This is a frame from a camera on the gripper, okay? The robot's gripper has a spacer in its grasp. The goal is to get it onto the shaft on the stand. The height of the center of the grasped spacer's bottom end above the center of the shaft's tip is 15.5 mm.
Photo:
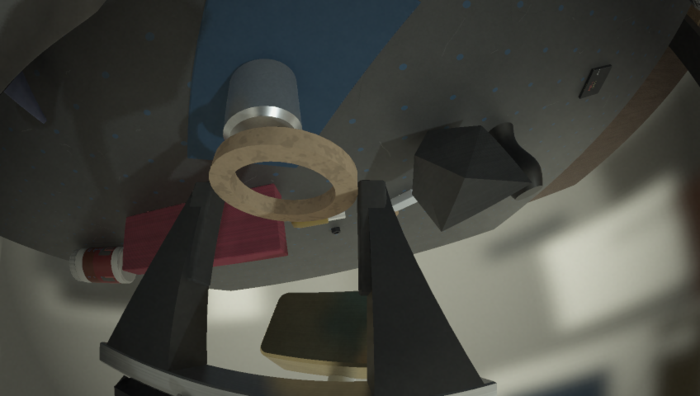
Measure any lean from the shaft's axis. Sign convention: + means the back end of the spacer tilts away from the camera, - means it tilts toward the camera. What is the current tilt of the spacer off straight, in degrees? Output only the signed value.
-2
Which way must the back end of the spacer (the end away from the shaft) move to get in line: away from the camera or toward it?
Away from the camera
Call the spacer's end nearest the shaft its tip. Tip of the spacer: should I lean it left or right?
Left.
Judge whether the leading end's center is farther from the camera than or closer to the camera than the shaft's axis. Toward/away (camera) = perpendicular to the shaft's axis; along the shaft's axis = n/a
closer
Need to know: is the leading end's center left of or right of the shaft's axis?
right
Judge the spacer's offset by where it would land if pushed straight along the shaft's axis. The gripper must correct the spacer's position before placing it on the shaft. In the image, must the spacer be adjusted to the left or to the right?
To the left
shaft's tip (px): [262, 139]
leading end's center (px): [284, 176]
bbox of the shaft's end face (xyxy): [228, 116, 296, 159]
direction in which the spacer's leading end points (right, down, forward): [0.00, -0.88, 0.47]
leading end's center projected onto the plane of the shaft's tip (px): [280, 133]
